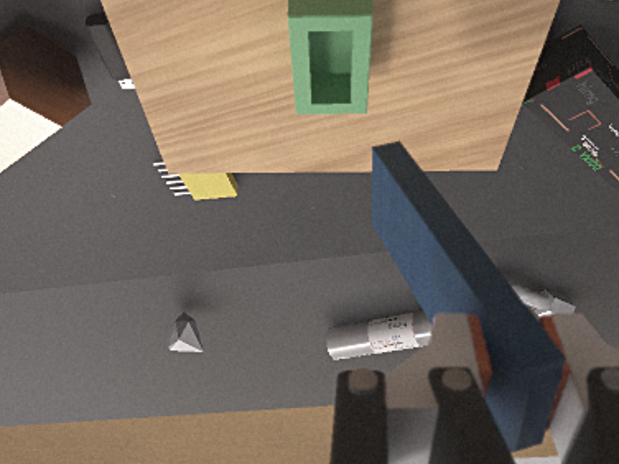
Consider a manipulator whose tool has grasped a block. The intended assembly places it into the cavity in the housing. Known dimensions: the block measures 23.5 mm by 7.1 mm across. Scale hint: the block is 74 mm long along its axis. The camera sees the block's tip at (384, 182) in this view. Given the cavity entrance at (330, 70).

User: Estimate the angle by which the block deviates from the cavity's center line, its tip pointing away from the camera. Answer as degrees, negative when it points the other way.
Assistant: +22
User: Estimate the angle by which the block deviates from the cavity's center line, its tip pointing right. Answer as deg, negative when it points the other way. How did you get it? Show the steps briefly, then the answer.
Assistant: Tip at (384, 182)
50 mm back along its center line: (474, 317)
If it were straight, that would be at (393, 375)
The difference has a component of 76.1 px right
At about 4.85 px/mm, that's 76.1 / 4.85 = 15.7 mm
Its rear end leans asin(15.7 / 50) = 18° that way, so its tip points left
So: -18
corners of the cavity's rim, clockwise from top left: (307, 31), (353, 30), (351, 103), (311, 104)
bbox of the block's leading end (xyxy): [373, 142, 395, 219]
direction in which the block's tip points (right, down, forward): [-0.29, -0.63, 0.72]
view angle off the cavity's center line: 47°
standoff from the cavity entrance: 36.4 mm
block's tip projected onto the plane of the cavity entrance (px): (378, 71)
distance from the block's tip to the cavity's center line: 13.2 mm
